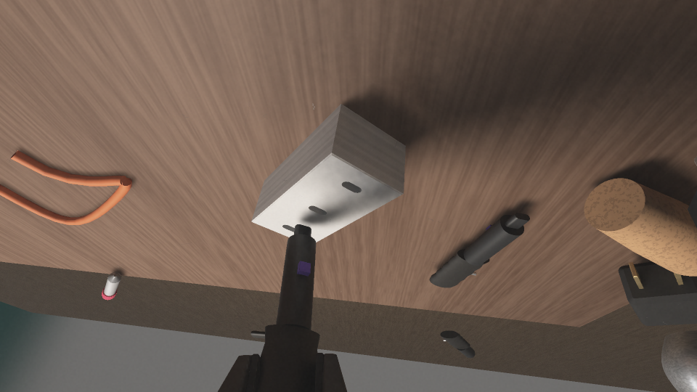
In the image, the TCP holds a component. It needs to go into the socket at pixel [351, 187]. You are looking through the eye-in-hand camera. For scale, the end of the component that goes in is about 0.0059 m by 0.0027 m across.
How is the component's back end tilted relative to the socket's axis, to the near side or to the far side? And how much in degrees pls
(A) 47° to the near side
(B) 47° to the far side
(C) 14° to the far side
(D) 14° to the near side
D

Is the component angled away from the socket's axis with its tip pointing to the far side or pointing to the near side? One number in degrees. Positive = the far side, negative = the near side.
+14

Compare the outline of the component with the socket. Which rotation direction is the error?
Counterclockwise

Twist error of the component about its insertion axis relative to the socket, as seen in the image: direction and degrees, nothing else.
counterclockwise 12°

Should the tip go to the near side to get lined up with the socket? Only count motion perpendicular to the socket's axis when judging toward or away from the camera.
Yes

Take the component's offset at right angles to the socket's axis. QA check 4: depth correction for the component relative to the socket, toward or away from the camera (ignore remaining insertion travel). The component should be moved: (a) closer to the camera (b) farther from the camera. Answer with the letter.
a

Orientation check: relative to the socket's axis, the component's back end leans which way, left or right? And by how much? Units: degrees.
Right, 6°

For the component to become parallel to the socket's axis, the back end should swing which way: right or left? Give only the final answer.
Left
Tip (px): (303, 227)
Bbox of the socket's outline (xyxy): [341, 181, 361, 192]
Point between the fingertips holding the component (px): (289, 359)
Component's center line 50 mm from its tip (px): (287, 384)
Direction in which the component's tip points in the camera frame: [-0.02, -0.69, 0.72]
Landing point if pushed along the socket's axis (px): (304, 222)
